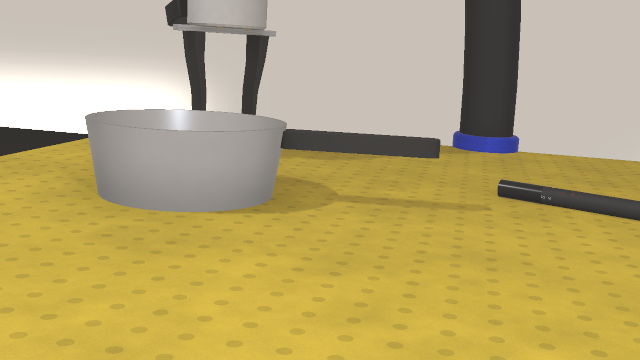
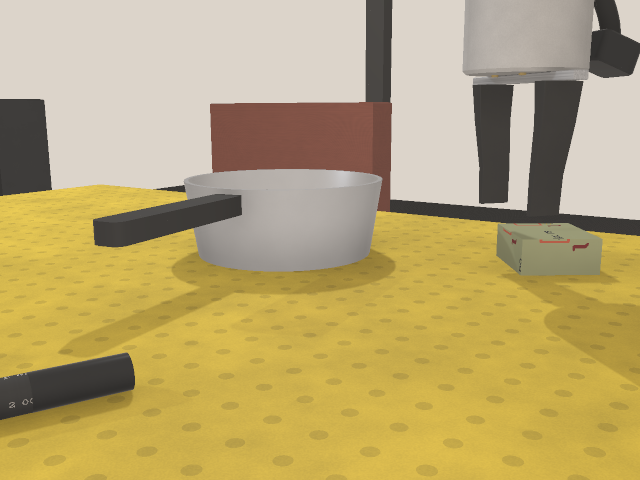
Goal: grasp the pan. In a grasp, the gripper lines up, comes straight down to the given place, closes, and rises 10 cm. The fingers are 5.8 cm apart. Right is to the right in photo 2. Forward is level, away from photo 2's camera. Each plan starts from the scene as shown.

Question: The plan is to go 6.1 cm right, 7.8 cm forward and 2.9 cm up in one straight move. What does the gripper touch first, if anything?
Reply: Nothing

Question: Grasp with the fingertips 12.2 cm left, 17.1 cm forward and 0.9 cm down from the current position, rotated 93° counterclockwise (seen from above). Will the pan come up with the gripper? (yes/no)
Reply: no
